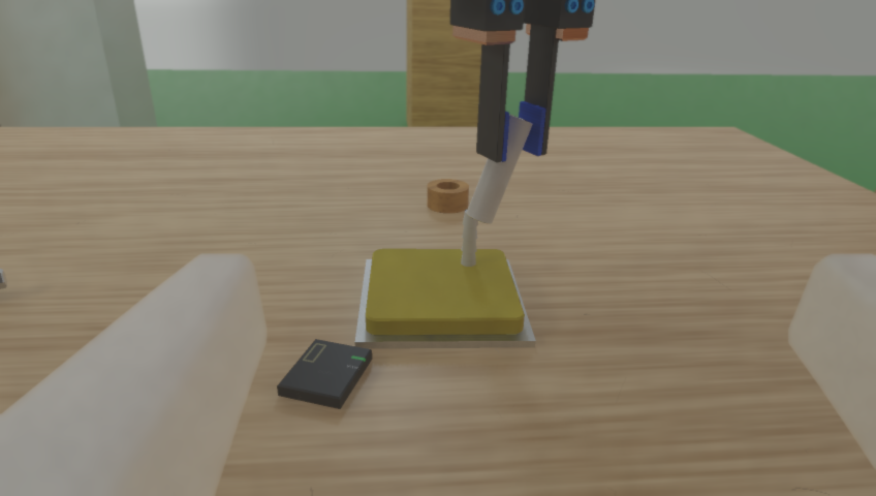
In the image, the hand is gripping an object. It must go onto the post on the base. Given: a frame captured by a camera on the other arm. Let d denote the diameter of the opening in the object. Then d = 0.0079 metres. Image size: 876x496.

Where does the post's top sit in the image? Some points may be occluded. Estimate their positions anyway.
[471, 211]

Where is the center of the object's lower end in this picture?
[479, 218]

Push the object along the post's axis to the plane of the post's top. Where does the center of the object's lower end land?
[478, 224]

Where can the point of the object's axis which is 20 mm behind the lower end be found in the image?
[495, 176]

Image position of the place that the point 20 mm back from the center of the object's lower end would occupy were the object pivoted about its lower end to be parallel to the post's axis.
[481, 175]

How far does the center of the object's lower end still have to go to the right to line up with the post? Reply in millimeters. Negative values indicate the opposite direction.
-4

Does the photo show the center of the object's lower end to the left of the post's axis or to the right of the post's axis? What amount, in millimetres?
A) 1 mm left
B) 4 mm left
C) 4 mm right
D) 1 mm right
C

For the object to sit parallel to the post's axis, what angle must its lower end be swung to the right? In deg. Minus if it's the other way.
+18

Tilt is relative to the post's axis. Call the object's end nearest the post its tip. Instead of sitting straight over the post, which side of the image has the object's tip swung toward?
Left

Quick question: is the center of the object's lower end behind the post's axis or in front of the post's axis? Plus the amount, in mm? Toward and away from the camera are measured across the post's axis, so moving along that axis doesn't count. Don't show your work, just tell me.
15 mm in front

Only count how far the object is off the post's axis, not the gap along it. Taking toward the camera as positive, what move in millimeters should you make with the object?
-15 mm

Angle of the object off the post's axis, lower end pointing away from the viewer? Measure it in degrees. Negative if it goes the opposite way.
-10

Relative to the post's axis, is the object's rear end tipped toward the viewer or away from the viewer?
away
